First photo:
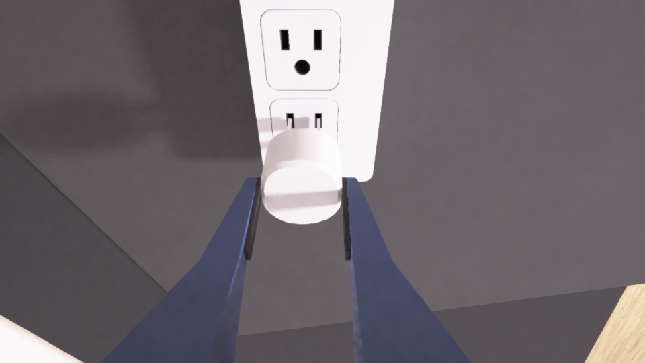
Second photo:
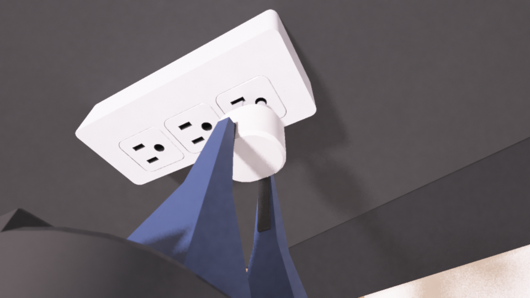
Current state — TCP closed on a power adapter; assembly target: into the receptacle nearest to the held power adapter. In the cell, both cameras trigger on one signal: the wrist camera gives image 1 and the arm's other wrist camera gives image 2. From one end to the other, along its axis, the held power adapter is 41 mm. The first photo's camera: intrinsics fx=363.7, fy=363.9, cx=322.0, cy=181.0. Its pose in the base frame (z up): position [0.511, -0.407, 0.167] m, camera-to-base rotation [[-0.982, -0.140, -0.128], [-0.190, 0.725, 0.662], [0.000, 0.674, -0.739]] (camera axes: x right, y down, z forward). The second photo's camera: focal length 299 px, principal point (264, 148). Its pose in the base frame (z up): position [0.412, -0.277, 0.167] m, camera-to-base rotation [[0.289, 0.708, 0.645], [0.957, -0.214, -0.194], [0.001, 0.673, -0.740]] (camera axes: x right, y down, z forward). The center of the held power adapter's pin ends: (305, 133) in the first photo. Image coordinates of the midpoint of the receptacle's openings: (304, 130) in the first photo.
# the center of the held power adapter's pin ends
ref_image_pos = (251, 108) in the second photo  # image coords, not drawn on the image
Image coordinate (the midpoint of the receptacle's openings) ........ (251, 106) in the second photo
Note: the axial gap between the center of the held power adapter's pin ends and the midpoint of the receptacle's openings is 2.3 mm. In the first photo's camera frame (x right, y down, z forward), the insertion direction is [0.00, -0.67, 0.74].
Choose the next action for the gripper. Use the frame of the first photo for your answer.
It's lined up and straight, so push it straight in.

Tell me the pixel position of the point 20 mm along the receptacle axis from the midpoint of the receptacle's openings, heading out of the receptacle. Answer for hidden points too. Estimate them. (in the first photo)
(303, 157)

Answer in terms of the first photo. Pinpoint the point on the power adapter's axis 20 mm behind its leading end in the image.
(303, 161)

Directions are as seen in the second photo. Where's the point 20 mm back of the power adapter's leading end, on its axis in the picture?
(250, 131)

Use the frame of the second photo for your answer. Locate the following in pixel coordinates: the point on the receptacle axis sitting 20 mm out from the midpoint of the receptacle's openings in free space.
(250, 128)

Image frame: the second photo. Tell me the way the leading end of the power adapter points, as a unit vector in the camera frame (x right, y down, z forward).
[0.00, -0.67, 0.74]

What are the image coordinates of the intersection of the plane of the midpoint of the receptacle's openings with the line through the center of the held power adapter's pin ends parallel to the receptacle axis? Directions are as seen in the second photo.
(252, 106)

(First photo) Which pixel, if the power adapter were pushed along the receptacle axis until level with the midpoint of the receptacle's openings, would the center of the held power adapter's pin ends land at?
(305, 131)
